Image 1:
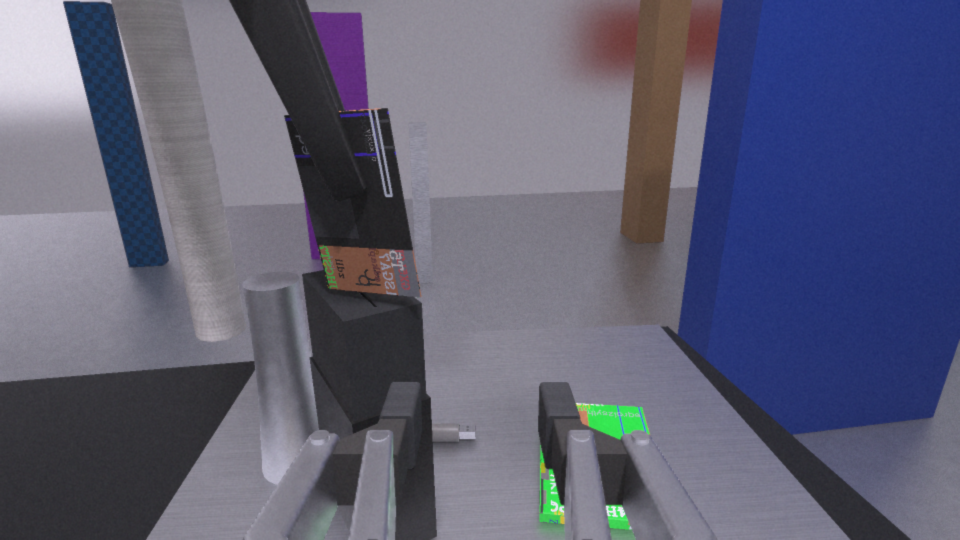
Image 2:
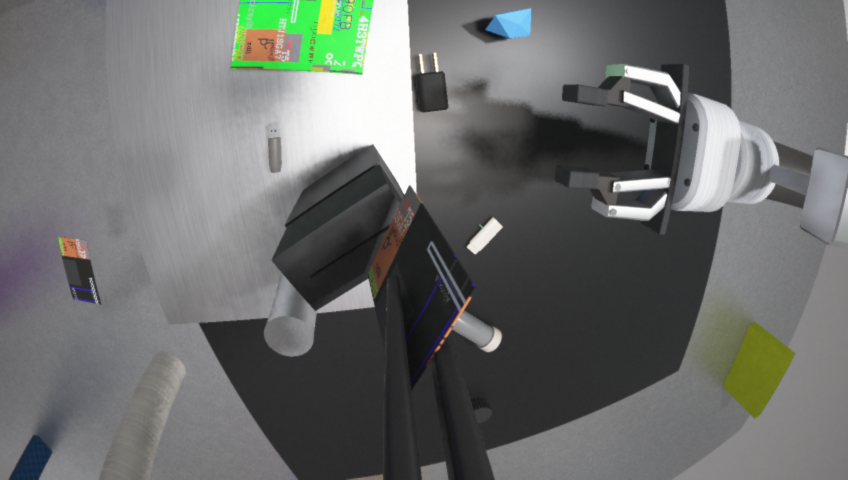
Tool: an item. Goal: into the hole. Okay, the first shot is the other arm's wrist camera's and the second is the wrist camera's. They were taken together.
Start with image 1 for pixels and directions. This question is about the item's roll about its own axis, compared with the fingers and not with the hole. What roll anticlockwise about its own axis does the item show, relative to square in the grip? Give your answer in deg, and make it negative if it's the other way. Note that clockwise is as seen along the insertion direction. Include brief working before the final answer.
Across its tip, its midline runs from (331, 288) to (418, 297)
Square in the fingers, that would run from (320, 299) to (425, 285)
So it's rolled about 27° clockwise
Answer: -27
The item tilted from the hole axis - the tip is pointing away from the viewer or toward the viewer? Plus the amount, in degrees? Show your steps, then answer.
If it were straight, the item would be seen about 68° from end-on
It's seen about 66° from end-on
Its tail end leans 68 - 66 = 2° toward the viewer, so its tip points away from the viewer
Answer: Away, 2°
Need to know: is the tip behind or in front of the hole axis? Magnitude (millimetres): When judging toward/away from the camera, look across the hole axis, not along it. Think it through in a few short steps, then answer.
Image 1: tip at (373, 292), hole at (357, 288)
Image 2: tip at (387, 231), hole at (351, 251)
Let g be the gap along the axis, d the offset away from image 1's camera, and s the offset to the right in image 1
s ≈ 7.5 mm
In image 1 it looks -2.6 mm out along the axis: 0.93 g + 0.36 d - 0.01 s = -2.6
In image 2 it looks 18.5 mm across the axis (right is positive): -0.96 d - 0.29 s = 18.5
Solving: g = 5.6 mm, d = -21.5 mm
Answer: In front, 21.5 mm
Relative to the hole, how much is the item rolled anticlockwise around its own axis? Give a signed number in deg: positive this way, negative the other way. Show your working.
Across its tip, its midline runs from (331, 288) to (418, 297)
Matched to the hole, that would run from (355, 276) to (393, 311)
So it's rolled about 35° anticlockwise
Answer: 35
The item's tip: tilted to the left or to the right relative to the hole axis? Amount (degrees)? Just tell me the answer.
Right, 7°
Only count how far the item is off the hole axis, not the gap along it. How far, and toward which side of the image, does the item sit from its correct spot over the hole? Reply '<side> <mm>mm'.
right 7.5mm
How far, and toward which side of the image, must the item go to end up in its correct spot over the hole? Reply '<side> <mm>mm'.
left 7.5mm
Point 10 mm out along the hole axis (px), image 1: (355, 270)
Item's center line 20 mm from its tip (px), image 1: (364, 255)
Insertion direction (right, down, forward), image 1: [0.01, 0.94, 0.34]
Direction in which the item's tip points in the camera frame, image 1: [0.11, 0.91, 0.40]
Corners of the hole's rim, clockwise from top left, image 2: (311, 275), (391, 224), (393, 225), (313, 276)
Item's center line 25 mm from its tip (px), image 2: (396, 256)
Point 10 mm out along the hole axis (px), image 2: (350, 259)
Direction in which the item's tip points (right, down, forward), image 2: [-0.25, -0.47, 0.85]
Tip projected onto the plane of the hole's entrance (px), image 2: (386, 227)
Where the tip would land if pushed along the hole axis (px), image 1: (374, 303)
